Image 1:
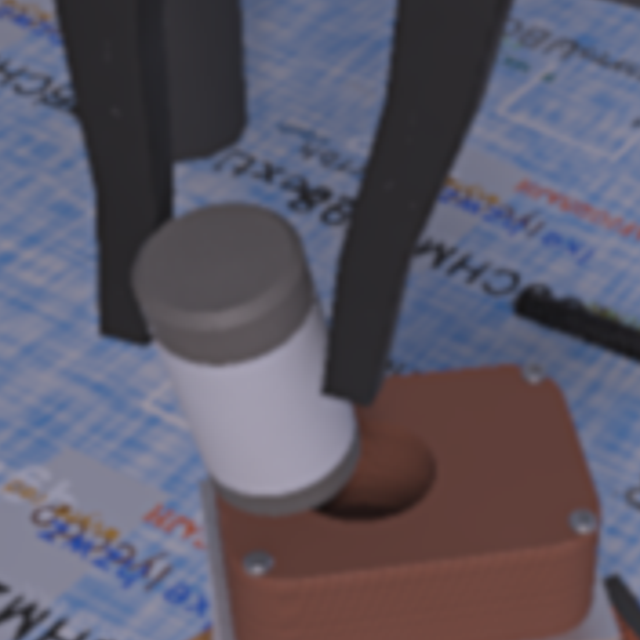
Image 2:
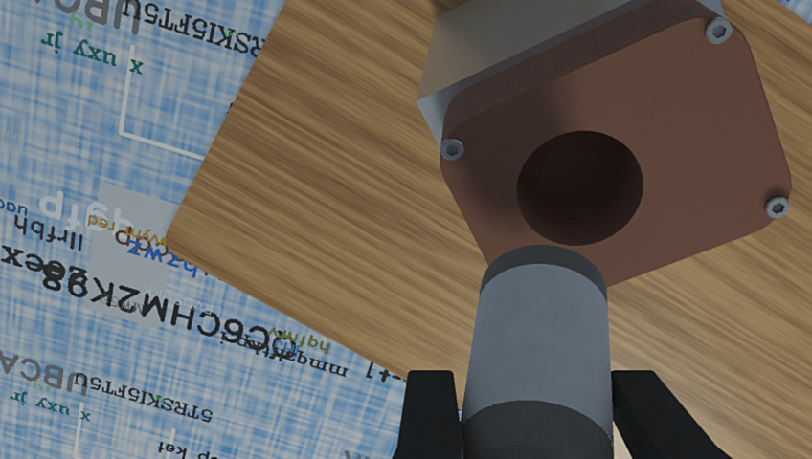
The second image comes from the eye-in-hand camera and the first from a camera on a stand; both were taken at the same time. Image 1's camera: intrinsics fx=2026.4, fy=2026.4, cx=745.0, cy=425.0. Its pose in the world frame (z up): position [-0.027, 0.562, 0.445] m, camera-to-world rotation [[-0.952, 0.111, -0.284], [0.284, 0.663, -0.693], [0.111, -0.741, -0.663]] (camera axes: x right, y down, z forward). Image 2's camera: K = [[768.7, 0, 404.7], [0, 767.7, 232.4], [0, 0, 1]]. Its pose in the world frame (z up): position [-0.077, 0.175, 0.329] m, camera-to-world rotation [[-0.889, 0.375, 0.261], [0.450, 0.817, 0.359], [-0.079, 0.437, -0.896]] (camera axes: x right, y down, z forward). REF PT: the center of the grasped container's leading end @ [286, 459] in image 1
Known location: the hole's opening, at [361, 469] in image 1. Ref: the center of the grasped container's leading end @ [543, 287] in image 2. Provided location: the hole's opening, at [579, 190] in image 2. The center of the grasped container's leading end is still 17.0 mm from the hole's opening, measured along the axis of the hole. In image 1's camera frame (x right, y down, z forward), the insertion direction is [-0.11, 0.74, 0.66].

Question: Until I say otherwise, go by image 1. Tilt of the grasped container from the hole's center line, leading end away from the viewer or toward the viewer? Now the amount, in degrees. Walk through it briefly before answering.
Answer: Leading end at [286, 459]
50 mm back along its center line: [227, 290]
If it were straight, that would be at [275, 255]
The difference has a component of 28.6 px toward the viewer
At about 3.48 px/mm, that's 28.6 / 3.48 = 8.2 mm
Its back end leans asin(8.2 / 50) = 9° that way, so its leading end points away from the viewer
Answer: 9° away
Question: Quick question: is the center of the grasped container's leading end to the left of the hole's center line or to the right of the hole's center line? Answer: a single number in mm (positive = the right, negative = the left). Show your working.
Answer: Leading end at [286, 459], hole at [361, 469]
Gap along the axis ≈ 17.0 mm
Pushed straight in, it lands at [289, 521]
Its miss has a component of 73.5 px to the left
Scale that way ≈ 5.0 px/mm
Offset = 73.5 / 5.0 = 14.7 mm
Answer: -14.7
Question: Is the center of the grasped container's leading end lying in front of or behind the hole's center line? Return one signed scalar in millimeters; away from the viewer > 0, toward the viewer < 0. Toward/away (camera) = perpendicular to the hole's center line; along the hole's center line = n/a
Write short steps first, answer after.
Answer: Image 1: leading end at [286, 459], hole at [361, 469]
Image 2: leading end at [543, 287], hole at [579, 190]
Let g be the gap along the axis, d the offset away from image 1's camera, and s the offset to the right in image 1
s ≈ -14.7 mm
In image 1 it looks 2.4 mm out along the axis: 0.73 g + 0.69 d + 0.02 s = 2.4
In image 2 it looks 19.6 mm out along the axis: 0.41 g - 0.91 d + 0.02 s = 19.6
Solving: g = 17.1 mm, d = -14.2 mm
Answer: -14.2
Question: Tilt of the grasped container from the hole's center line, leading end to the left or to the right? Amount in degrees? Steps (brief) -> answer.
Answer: Leading end at [286, 459]
50 mm back along its center line: [227, 290]
If it were straight, that would be at [275, 255]
The difference has a component of 47.9 px to the left
At about 5.8 px/mm, that's 47.9 / 5.8 = 8.3 mm
Its back end leans asin(8.3 / 50) = 10° that way, so its leading end points to the right
Answer: 10° right
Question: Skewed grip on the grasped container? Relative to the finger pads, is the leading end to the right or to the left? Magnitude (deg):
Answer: 10° right
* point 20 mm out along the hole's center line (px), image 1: [359, 397]
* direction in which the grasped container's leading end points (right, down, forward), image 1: [0.02, 0.60, 0.80]
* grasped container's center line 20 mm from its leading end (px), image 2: [539, 348]
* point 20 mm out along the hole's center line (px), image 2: [590, 224]
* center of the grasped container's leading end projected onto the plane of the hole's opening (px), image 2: [537, 254]
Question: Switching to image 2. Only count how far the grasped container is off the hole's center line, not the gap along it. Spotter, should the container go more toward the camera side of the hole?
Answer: Yes
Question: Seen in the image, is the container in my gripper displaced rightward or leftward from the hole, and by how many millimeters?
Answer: Leftward, 13.7 mm
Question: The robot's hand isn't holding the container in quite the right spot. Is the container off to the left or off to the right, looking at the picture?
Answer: It's off to the left.
